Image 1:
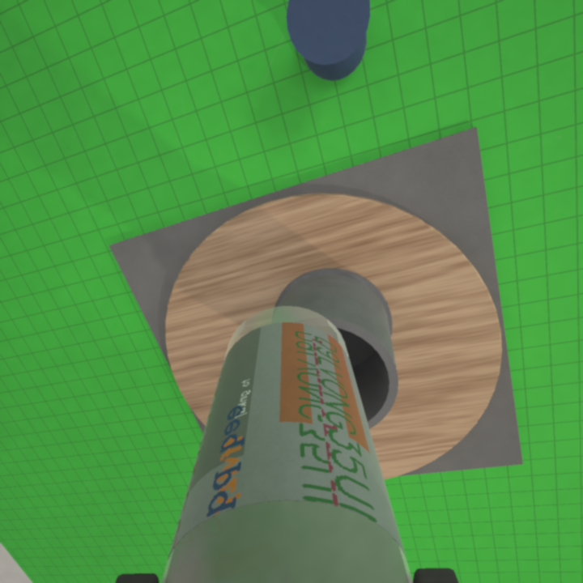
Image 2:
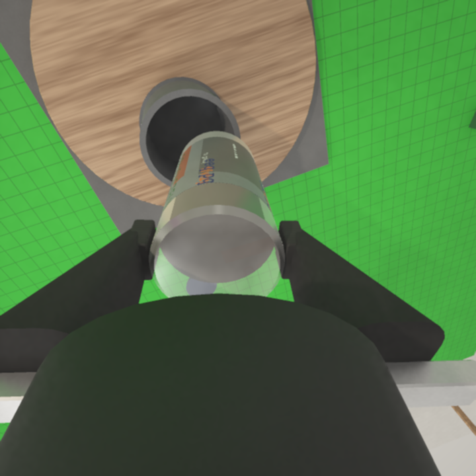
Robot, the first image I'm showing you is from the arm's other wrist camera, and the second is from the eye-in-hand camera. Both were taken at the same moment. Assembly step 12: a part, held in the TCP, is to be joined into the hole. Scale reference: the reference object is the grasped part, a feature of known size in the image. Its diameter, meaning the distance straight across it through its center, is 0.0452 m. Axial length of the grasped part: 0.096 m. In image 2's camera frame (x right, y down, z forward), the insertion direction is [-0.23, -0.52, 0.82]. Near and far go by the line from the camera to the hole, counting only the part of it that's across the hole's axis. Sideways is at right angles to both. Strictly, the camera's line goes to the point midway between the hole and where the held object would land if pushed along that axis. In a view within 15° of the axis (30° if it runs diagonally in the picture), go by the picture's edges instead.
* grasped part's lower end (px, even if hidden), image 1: (286, 357)
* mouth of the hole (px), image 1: (323, 382)
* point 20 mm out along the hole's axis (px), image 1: (319, 417)
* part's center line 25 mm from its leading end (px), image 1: (287, 400)
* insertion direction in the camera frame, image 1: [0.16, -0.38, 0.91]
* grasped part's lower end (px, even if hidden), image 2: (217, 169)
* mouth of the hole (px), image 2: (192, 144)
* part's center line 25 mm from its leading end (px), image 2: (217, 185)
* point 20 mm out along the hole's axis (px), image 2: (196, 154)
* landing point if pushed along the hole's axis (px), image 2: (216, 166)
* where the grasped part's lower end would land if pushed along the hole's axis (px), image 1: (289, 350)
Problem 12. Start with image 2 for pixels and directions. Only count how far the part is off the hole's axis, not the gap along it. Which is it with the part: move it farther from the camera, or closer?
Move it closer to the camera, 18.0 mm.
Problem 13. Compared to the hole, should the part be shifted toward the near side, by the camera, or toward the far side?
Toward the near side, 18.0 mm.
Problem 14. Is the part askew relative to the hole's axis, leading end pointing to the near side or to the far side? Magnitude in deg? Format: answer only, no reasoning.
4° to the far side
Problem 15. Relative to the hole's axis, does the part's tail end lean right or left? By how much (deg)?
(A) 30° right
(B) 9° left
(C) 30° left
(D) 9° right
B
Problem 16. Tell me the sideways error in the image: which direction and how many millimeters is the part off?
Right, 7.5 mm
